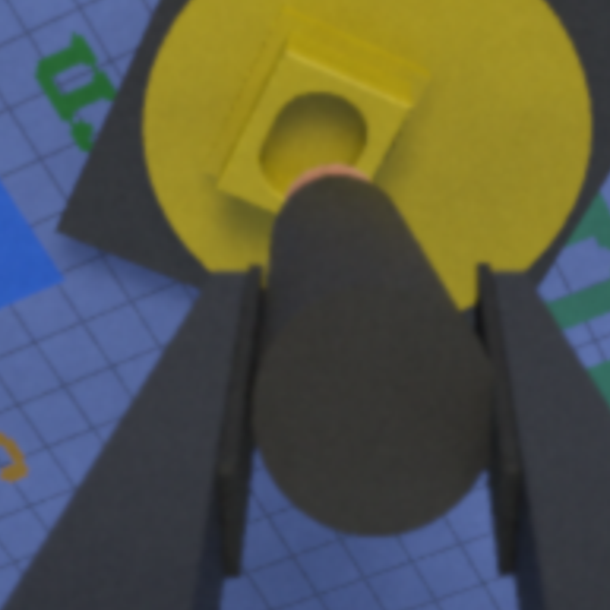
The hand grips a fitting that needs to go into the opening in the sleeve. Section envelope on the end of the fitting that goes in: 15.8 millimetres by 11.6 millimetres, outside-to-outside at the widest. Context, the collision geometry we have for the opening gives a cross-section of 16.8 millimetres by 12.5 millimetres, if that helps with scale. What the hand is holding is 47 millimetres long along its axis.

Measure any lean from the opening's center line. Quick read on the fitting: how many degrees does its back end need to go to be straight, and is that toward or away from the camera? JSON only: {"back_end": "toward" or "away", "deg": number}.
{"back_end": "away", "deg": 11}
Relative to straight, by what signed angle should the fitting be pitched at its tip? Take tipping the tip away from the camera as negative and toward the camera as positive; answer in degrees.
+11°
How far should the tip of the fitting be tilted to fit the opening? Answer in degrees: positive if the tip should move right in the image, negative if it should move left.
+5°
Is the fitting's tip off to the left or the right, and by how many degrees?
The left, 5°
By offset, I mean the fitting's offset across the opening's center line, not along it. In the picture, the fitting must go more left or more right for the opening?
More left
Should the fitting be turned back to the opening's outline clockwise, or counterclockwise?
clockwise
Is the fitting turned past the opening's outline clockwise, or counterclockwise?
counterclockwise
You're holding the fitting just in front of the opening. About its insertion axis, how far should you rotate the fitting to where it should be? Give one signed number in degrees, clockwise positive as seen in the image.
+37°
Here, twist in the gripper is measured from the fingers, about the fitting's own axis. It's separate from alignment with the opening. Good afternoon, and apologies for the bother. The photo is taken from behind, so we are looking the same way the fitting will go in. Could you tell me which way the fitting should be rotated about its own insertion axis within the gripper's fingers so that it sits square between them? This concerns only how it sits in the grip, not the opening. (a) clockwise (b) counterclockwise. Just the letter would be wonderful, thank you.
a
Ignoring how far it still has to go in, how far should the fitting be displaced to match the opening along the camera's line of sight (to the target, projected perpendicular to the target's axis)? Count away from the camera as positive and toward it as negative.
+3.2 mm
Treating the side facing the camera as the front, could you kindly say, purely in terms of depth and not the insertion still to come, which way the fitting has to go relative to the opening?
Toward the back
